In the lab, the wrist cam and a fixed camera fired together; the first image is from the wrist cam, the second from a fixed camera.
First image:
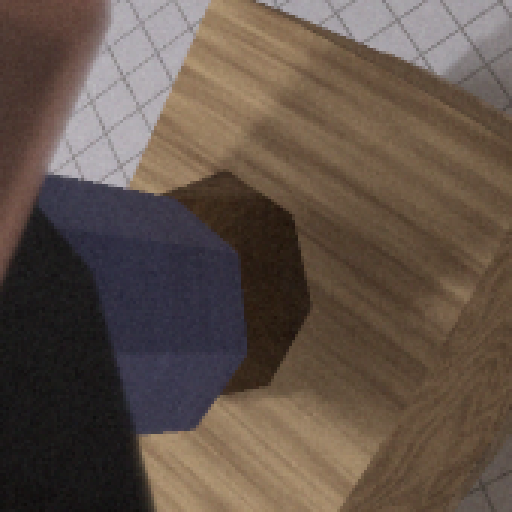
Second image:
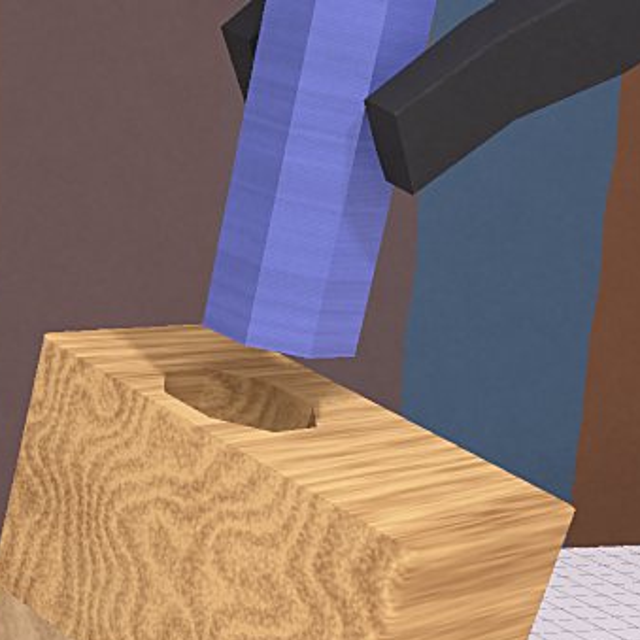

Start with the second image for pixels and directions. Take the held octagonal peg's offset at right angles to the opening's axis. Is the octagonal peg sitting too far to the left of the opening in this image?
No

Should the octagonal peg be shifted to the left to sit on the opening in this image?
Yes

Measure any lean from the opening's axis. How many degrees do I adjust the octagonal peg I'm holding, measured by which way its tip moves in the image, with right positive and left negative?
-3°

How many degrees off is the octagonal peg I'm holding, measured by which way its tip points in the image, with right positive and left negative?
3°

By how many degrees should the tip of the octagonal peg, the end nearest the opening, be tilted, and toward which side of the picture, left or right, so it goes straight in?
3° to the left

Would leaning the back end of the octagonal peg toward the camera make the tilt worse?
No

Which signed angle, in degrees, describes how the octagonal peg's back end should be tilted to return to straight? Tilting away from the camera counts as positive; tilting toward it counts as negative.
-2°

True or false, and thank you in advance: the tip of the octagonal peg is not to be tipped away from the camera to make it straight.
False
